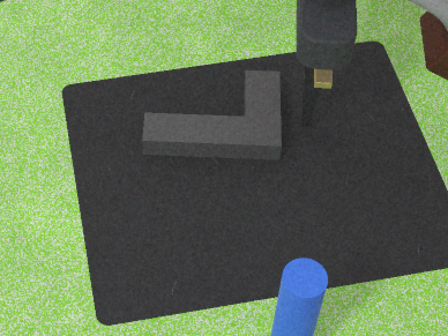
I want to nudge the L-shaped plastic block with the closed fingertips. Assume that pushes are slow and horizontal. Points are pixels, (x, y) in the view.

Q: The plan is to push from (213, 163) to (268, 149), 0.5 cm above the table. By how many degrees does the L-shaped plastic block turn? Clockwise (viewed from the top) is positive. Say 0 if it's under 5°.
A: -9
